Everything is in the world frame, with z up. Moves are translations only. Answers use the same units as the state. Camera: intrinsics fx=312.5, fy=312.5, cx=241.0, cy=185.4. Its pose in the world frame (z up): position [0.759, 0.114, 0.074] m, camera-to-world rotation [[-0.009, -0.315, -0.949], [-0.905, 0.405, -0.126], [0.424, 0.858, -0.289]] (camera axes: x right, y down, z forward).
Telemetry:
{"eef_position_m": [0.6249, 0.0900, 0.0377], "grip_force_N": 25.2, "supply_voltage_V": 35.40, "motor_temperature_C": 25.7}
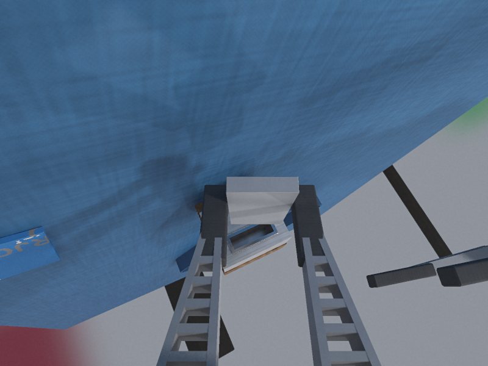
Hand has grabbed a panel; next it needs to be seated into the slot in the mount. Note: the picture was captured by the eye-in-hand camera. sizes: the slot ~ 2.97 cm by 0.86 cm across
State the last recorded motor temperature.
25.7 C
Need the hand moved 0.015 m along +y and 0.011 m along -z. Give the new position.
[0.6249, 0.1050, 0.0267]
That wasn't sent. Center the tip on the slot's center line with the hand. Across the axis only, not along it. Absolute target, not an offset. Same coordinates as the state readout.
[0.6249, 0.0900, 0.0390]
